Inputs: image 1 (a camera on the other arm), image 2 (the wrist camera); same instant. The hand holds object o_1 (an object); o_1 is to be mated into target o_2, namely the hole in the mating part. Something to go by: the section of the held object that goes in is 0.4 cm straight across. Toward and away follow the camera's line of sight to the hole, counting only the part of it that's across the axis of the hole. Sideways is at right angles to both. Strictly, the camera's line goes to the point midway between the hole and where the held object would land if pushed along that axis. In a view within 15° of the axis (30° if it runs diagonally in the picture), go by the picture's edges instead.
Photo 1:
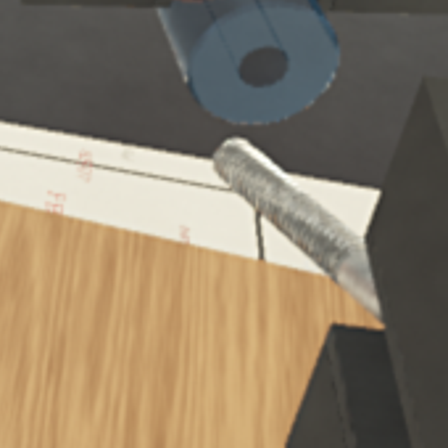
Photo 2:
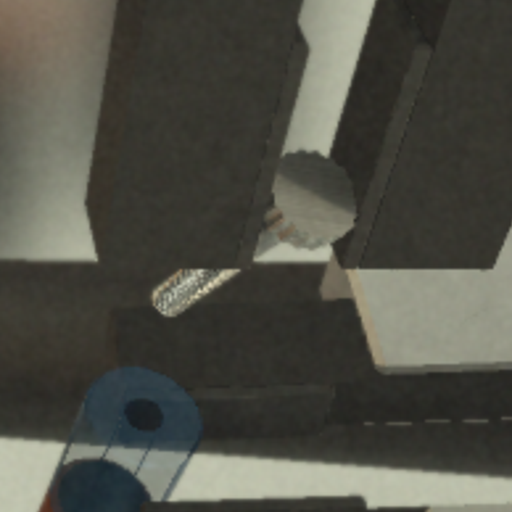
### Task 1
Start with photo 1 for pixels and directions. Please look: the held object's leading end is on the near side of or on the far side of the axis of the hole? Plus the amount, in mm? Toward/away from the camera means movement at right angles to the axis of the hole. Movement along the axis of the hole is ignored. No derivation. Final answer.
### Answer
3.6 mm to the near side
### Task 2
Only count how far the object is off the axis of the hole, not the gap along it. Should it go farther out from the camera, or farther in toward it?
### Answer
Farther out from the camera, 3.6 mm.
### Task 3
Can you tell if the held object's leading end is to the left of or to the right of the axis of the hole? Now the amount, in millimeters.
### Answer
6.0 mm left
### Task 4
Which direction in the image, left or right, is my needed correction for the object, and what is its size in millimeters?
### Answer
Right, 6.0 mm
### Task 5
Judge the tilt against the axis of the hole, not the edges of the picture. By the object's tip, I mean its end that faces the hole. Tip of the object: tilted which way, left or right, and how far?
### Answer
19° to the left
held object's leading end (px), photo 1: [230, 158]
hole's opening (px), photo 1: [263, 67]
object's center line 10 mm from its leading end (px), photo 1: [302, 220]
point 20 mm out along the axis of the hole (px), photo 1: [334, 209]
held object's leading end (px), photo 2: [166, 300]
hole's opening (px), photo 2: [144, 414]
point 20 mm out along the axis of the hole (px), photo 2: [190, 317]
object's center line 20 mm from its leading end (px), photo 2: [253, 238]
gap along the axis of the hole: 13.8 mm
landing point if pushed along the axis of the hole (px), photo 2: [137, 366]
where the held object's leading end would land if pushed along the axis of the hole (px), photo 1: [191, 64]
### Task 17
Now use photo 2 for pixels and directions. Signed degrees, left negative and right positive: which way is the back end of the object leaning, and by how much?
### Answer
+16°
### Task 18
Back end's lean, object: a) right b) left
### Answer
a
